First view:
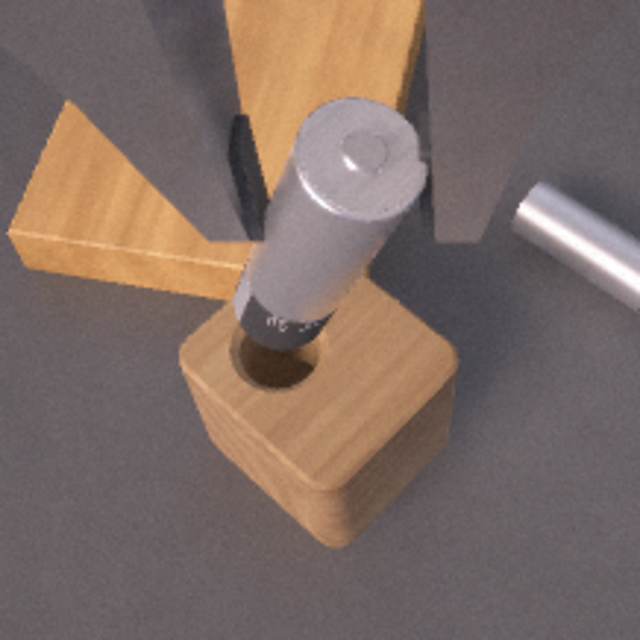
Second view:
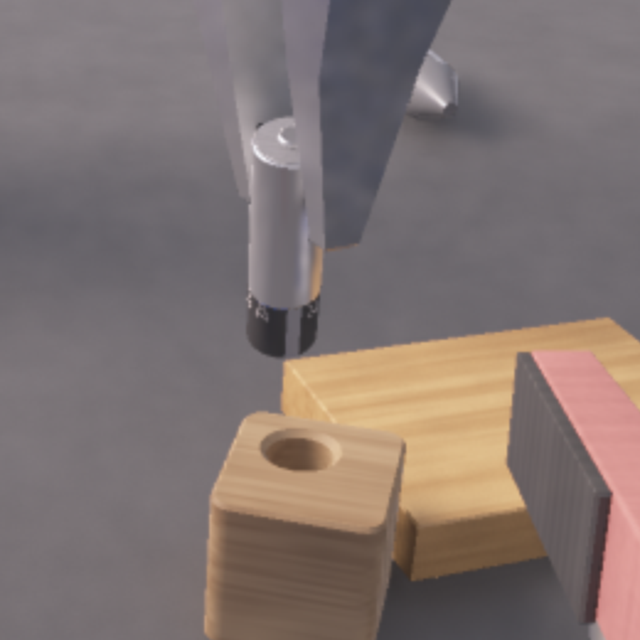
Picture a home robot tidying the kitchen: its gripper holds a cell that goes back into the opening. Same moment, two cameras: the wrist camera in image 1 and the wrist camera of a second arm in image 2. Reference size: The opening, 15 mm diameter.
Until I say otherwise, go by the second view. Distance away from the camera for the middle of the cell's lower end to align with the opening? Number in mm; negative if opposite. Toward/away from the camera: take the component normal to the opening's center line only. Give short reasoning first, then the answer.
The second view: tip at (281,333), opening at (300,449)
The first view: tip at (281,304), opening at (278,347)
Let g be the gap along the axis, d the offset away from the second view's camera, and s the offset to the right in the second view
s ≈ -5.9 mm
In the second view it looks 23.2 mm out along the axis: 0.85 g + 0.53 d + 0.01 s = 23.2
In the first view it looks 1.6 mm across the axis (right is positive): -0.68 d + 0.74 s = 1.6
Solving: g = 32.8 mm, d = -8.8 mm
Answer: 8.8
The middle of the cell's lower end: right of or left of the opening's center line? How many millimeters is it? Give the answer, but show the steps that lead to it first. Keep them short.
Tip at (281,333), opening at (300,449)
Gap along the axis ≈ 32.7 mm
Pushed straight in, it lands at (271,468)
Its miss has a component of 27.3 px left
Scale that way ≈ 4.6 px/mm
Offset = 27.3 / 4.6 = 5.9 mm
Answer: 5.9 mm left
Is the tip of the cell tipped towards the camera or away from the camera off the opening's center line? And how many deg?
19° away
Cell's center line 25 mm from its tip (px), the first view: (314,243)
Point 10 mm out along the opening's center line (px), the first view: (273,320)
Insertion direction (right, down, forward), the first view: [-0.06, 0.52, 0.85]
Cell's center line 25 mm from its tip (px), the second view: (286,243)
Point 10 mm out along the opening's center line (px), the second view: (303,410)
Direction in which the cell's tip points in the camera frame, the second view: [0.01, 0.66, 0.76]
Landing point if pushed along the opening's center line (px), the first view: (298,396)
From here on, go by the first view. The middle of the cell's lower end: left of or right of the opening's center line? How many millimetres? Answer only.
1.7 mm right
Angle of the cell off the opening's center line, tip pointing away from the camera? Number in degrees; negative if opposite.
14
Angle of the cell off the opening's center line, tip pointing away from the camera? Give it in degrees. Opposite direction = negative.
14
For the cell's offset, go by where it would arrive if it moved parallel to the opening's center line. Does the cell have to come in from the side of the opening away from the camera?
No
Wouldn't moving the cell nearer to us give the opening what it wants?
No
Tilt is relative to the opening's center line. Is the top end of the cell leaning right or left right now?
Right
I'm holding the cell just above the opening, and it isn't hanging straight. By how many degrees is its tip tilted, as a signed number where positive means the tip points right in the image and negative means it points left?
-12°
